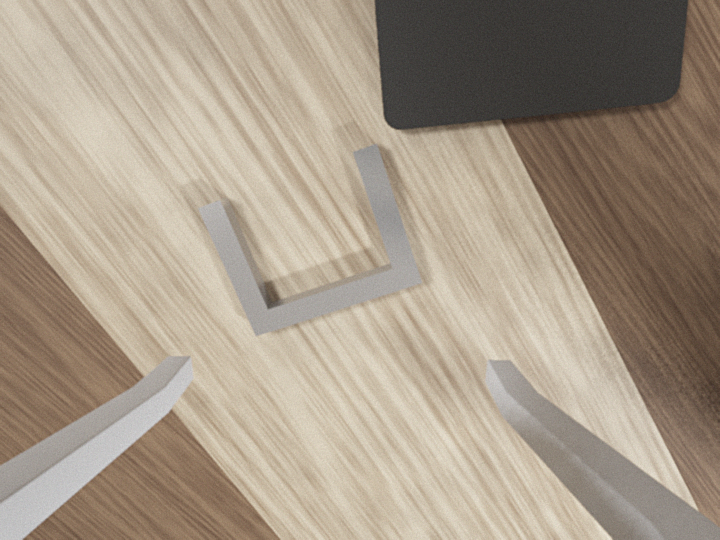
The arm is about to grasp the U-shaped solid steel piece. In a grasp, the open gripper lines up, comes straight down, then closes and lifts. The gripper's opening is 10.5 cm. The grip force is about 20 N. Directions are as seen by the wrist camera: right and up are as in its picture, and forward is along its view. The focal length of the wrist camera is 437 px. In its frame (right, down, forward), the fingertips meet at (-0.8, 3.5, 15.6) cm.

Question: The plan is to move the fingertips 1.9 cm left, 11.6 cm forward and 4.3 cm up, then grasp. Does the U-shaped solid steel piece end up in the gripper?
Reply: No

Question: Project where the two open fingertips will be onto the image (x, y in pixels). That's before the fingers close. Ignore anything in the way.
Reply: (232, 257) and (400, 258)
